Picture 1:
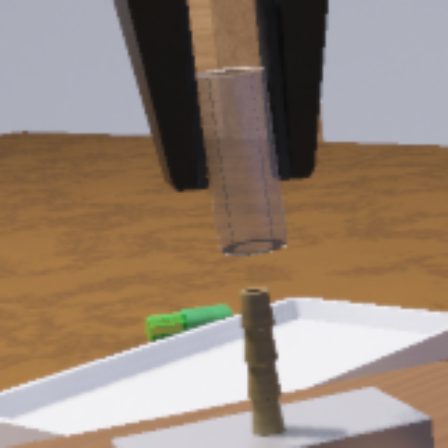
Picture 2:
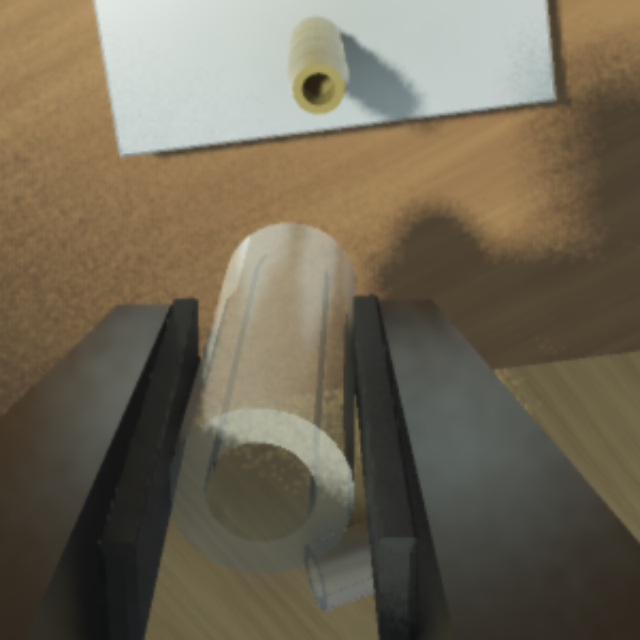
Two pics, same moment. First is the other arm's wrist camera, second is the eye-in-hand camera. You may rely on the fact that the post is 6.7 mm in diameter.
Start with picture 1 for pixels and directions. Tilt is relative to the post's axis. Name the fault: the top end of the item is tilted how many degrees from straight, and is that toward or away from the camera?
3 degrees toward the camera
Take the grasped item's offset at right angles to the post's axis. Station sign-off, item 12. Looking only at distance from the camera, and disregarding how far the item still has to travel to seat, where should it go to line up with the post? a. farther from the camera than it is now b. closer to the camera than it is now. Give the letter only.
a
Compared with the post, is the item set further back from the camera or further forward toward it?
Further forward
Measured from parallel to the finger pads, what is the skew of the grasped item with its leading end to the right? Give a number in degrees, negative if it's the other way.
3
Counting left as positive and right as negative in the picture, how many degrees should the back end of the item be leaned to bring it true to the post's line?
-2°
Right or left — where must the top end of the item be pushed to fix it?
It must be pushed to the right.
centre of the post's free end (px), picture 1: (254, 290)
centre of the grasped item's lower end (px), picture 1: (253, 247)
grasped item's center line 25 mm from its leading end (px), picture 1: (232, 98)
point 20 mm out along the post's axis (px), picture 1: (242, 182)
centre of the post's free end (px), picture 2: (318, 89)
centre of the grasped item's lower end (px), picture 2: (290, 282)
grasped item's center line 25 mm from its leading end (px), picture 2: (266, 450)
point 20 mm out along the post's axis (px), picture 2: (321, 143)
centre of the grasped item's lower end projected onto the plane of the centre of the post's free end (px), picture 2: (292, 238)
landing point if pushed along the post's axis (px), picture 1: (260, 308)
